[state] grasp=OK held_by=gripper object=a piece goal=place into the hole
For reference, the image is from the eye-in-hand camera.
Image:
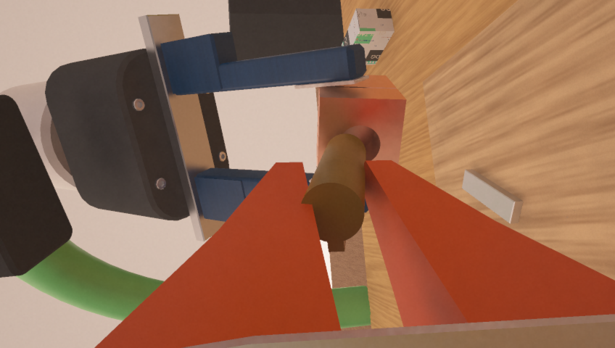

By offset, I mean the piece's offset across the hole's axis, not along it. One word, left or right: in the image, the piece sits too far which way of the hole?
left

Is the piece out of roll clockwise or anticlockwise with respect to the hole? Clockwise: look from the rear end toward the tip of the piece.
anticlockwise

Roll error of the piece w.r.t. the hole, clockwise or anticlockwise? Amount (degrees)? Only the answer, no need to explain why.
anticlockwise, 10°

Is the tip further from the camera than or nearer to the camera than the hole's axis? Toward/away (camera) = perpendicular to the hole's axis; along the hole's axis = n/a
further

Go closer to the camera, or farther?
Closer.

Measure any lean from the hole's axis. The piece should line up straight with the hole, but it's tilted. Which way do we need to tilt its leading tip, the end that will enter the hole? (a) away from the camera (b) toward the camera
b

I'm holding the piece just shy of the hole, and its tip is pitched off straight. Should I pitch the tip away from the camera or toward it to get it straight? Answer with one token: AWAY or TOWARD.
TOWARD

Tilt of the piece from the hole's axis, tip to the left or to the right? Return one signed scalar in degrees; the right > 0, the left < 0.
5

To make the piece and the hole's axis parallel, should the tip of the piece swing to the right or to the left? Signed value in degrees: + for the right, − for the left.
-5
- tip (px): (345, 153)
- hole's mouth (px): (359, 145)
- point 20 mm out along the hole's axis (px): (366, 171)
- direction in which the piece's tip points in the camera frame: [0.14, -0.29, 0.95]
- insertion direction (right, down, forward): [0.02, -0.41, 0.91]
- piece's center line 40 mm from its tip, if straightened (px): (357, 219)
